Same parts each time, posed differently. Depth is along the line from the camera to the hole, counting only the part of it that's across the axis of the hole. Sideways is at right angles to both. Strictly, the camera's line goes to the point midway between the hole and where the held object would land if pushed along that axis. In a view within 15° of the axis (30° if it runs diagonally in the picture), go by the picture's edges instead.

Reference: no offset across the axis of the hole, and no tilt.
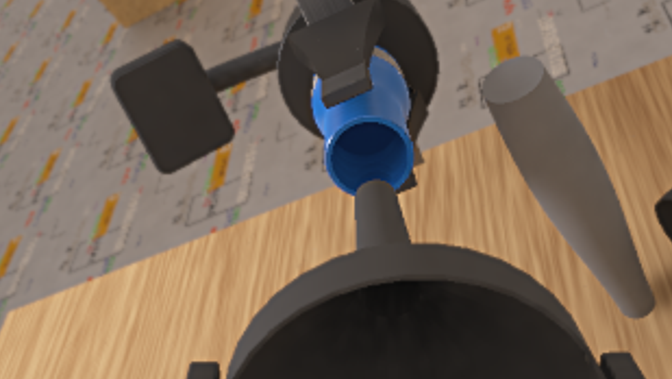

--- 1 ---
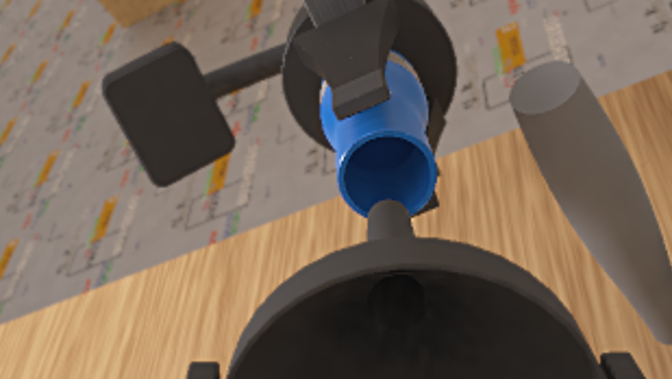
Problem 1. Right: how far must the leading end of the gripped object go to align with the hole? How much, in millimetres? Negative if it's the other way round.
1.9
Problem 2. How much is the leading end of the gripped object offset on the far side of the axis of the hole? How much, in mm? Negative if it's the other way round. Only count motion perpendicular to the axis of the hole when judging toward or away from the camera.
10.6
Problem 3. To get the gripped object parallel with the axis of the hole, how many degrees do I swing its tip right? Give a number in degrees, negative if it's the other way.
-1
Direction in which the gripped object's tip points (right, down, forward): [0.04, -0.26, 0.96]

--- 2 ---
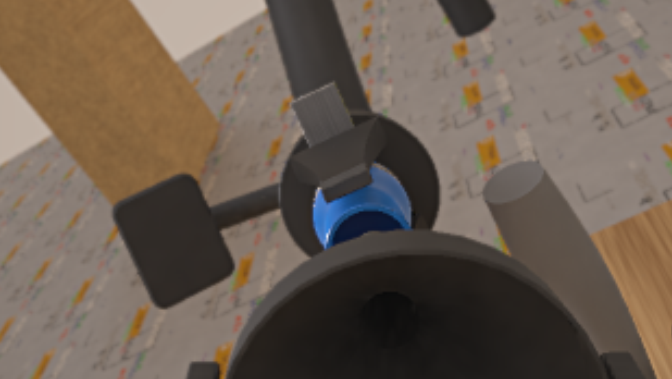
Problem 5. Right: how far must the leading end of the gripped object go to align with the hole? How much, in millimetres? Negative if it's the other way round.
0.0
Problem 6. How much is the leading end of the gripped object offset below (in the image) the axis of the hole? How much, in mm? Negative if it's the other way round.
-4.0
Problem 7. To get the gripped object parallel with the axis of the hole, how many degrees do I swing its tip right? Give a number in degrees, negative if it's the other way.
0
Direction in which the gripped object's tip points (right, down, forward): [-0.01, -0.16, 0.99]

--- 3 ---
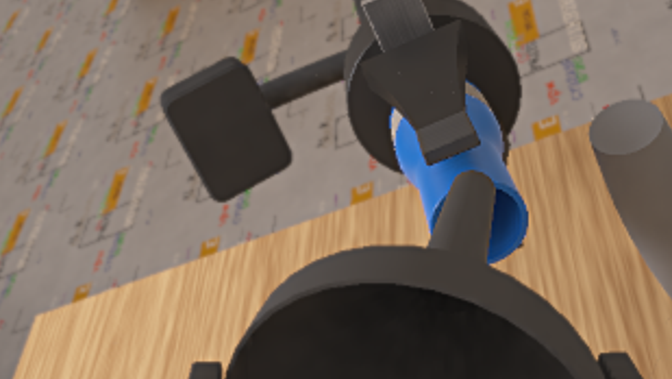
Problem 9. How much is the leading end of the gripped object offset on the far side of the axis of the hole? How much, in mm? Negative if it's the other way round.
-13.7
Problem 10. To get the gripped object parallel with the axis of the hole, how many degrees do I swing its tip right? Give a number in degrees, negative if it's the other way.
-15
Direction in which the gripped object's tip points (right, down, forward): [0.28, -0.36, 0.89]

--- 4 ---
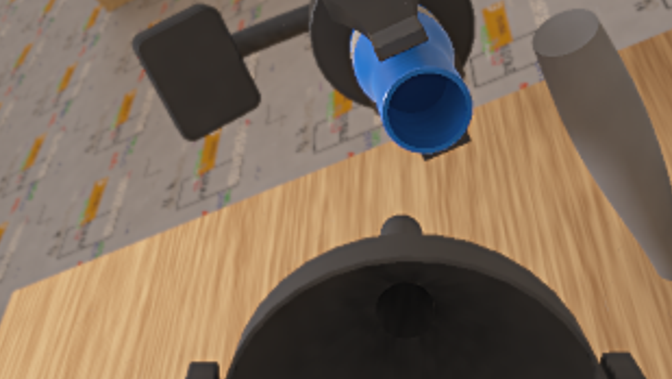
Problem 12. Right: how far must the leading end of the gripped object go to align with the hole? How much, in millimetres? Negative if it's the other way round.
18.5
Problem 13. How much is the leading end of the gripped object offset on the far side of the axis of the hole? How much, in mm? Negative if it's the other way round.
20.4
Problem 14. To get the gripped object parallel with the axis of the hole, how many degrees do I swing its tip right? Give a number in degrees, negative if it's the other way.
-3
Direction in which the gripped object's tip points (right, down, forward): [0.07, -0.21, 0.97]

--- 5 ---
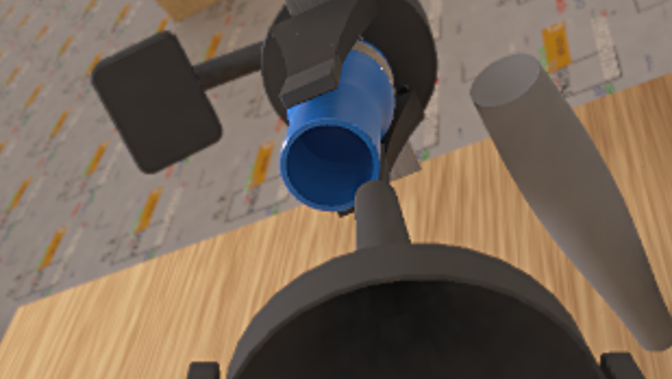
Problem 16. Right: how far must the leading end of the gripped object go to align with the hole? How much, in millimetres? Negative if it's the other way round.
-13.4
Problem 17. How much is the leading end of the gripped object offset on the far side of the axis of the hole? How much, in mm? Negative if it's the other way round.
7.6
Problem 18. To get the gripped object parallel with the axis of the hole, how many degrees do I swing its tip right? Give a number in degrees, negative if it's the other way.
4
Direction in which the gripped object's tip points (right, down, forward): [0.00, -0.33, 0.94]

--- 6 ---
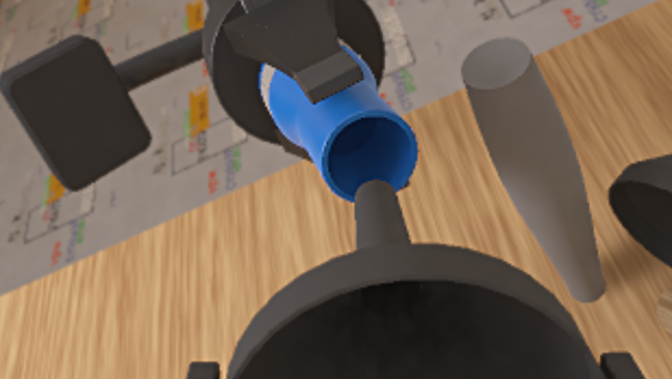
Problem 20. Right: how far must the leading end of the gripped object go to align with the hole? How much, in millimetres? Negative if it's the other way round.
-0.7
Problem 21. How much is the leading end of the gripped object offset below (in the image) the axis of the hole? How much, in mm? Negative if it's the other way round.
10.8
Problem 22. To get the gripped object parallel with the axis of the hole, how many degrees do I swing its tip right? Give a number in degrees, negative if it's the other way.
-13
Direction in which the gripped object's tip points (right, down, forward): [0.00, -0.33, 0.94]

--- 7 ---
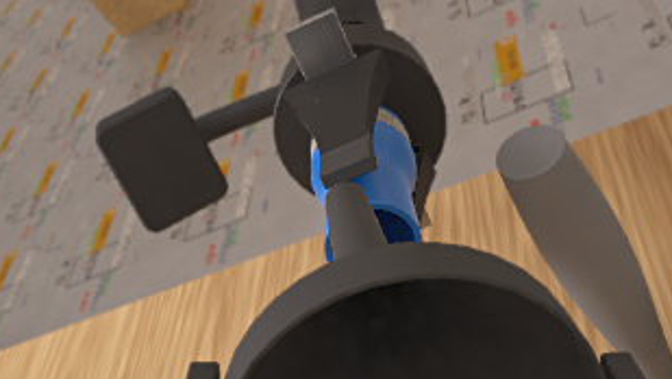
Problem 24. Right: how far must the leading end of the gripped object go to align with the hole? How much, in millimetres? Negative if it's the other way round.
6.2
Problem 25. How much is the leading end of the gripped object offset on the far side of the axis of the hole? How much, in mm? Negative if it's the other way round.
-15.1
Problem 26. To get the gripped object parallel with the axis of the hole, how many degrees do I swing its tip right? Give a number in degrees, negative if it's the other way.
5
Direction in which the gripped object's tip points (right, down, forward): [-0.10, -0.32, 0.94]
